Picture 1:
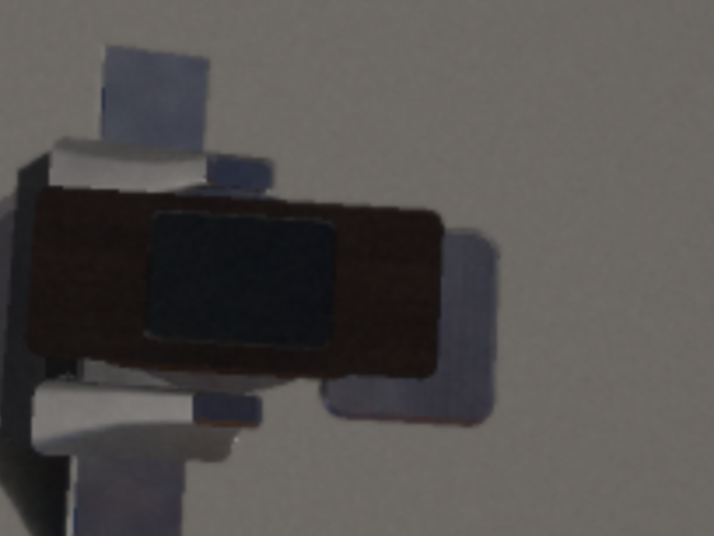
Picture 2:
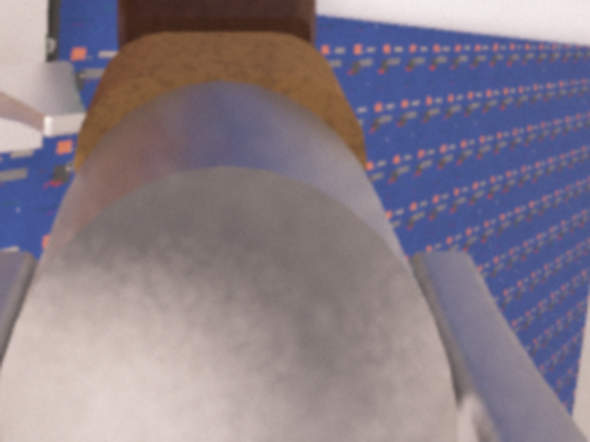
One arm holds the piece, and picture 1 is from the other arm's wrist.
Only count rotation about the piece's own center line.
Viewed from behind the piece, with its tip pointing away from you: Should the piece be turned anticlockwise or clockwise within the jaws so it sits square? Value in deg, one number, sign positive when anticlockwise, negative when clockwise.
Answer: 0
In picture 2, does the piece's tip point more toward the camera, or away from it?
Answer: away
